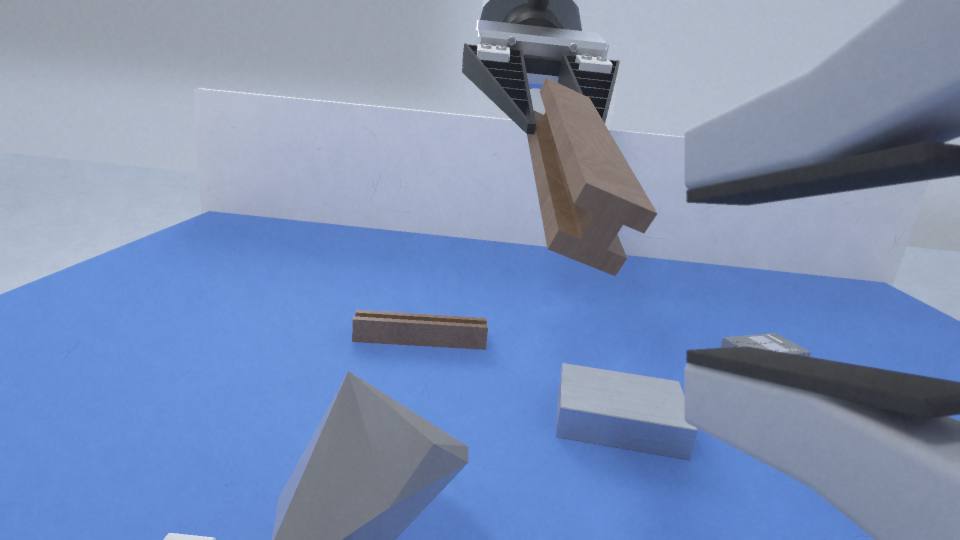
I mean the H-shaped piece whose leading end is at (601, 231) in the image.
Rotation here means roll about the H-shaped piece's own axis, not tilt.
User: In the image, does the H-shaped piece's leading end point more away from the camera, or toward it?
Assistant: toward
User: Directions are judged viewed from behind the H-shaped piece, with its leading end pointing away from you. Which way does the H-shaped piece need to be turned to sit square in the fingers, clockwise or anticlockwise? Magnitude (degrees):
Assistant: clockwise, 18°
